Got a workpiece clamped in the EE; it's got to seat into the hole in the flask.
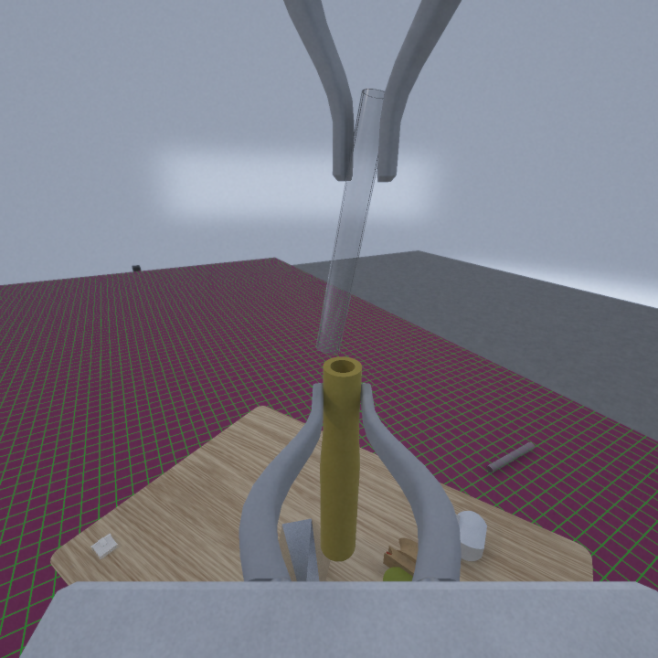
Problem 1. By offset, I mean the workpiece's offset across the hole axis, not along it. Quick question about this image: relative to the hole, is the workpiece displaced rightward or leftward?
It's displaced leftward.
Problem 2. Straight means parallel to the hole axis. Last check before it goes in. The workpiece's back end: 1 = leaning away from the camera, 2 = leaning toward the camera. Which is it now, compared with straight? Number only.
1
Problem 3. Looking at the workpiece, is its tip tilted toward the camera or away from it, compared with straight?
toward
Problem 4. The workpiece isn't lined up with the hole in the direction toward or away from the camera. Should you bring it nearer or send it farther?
Farther
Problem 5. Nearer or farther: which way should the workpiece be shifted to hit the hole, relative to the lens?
Farther
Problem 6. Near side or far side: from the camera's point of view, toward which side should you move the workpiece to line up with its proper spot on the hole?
Far side
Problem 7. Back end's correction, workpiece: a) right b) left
b
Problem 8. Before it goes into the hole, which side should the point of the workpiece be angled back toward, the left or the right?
It should be angled back toward the right.
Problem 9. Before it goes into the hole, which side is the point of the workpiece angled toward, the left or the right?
It's angled toward the left.
